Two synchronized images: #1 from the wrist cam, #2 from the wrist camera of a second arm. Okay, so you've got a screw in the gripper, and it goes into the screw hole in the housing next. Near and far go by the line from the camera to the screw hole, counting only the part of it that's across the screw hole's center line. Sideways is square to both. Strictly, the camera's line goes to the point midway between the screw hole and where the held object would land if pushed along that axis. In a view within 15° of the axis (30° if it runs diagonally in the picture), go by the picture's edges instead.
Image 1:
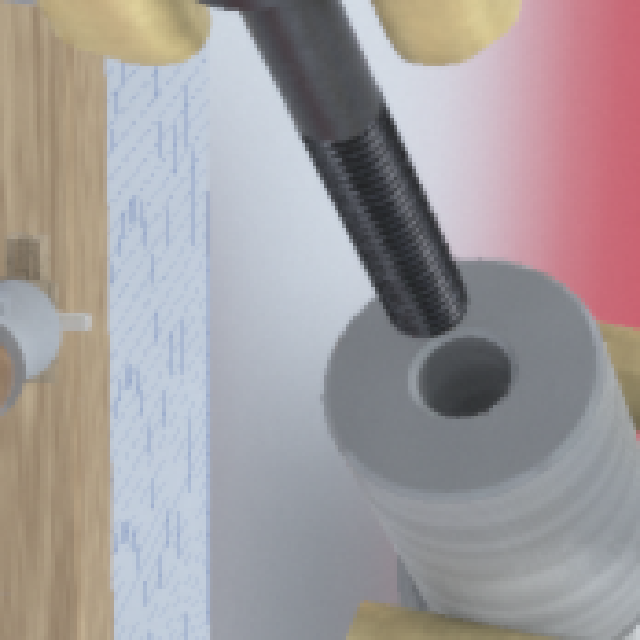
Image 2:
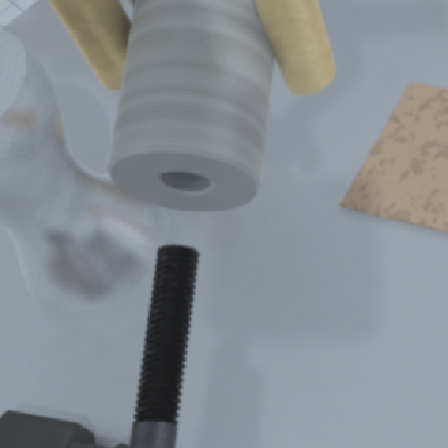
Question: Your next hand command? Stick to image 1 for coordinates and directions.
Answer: It's lined up and straight, so push it straight in.
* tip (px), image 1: (429, 306)
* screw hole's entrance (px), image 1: (463, 373)
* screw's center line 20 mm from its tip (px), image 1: (315, 58)
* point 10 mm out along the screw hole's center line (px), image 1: (415, 270)
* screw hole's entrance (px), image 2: (185, 184)
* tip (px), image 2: (178, 251)
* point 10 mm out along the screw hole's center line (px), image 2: (172, 279)
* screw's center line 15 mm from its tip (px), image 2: (157, 407)
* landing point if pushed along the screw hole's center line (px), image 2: (187, 183)
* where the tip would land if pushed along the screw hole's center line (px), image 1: (462, 378)
